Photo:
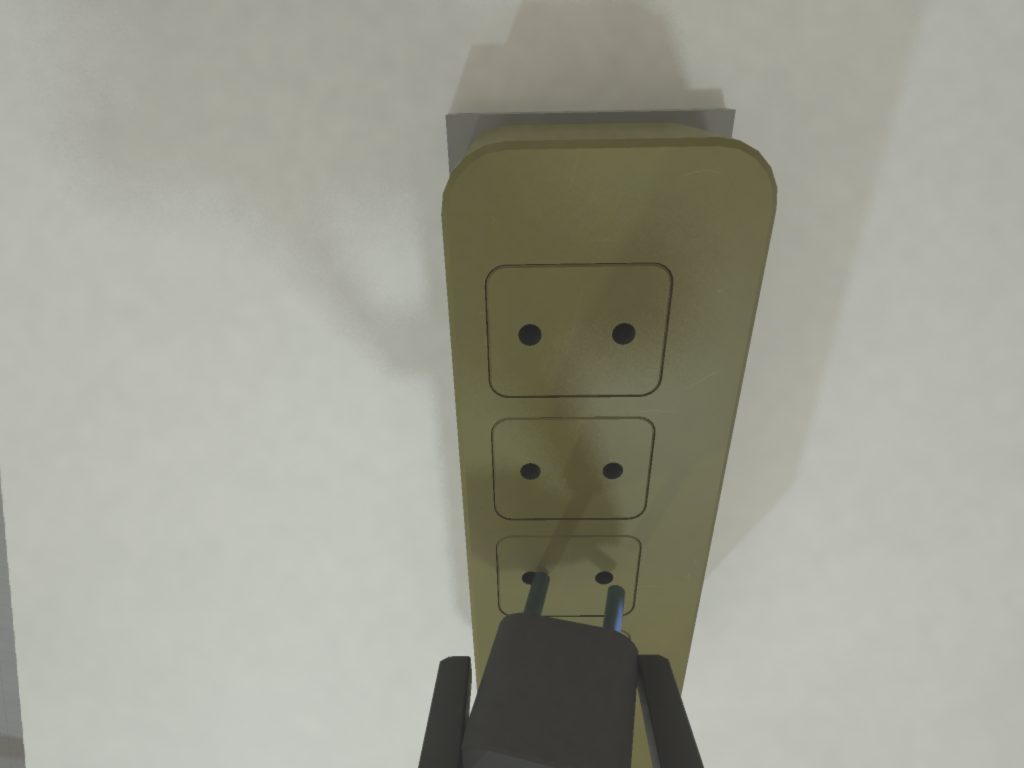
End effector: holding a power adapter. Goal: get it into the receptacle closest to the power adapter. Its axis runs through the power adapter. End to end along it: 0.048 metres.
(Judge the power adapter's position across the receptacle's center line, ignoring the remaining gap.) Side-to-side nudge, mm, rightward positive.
-3 mm
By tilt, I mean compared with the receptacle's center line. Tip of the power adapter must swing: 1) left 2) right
1
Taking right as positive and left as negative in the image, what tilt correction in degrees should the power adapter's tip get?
-14°
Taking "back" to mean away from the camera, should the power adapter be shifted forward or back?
back
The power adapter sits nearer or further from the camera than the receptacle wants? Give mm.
Nearer, 1 mm.
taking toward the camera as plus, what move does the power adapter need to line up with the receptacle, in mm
-1 mm
